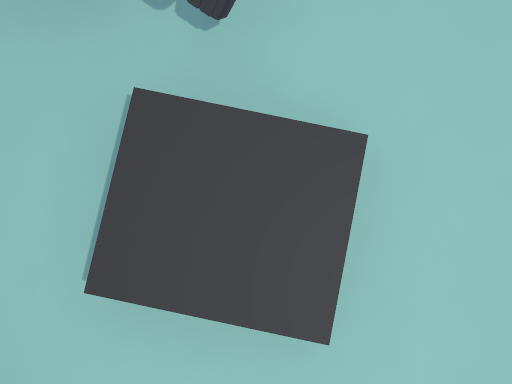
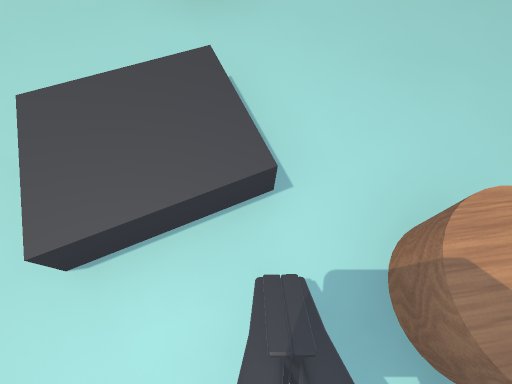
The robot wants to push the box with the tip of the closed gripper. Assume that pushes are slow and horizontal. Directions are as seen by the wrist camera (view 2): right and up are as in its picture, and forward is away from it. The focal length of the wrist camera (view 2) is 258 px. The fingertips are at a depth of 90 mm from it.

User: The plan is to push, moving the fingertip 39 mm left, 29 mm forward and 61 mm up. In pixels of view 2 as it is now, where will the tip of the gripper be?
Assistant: [188, 133]

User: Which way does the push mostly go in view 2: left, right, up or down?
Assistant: up

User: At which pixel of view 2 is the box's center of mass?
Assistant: [147, 143]

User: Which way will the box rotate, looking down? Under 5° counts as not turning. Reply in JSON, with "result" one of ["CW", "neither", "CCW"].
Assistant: {"result": "CCW"}
